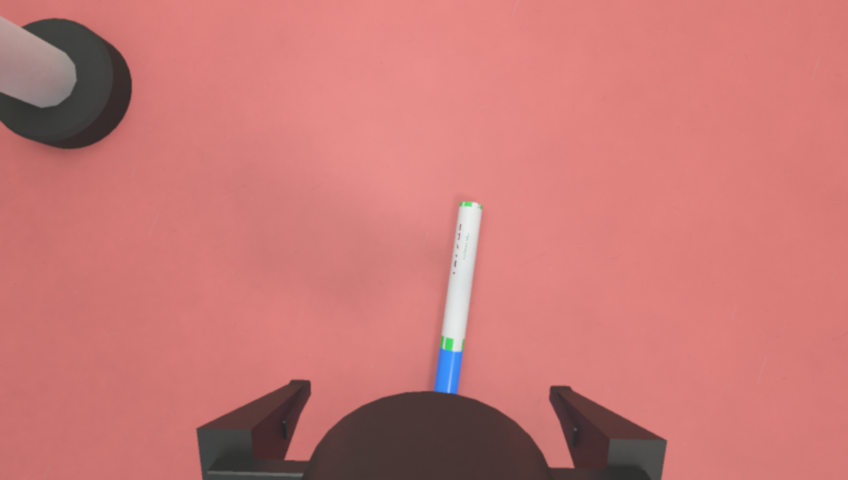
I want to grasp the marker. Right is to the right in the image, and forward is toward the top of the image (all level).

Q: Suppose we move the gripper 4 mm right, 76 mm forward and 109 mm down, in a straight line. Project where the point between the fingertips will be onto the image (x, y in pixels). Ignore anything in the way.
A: [435, 236]

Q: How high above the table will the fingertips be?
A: -10 mm

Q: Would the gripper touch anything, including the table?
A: Yes
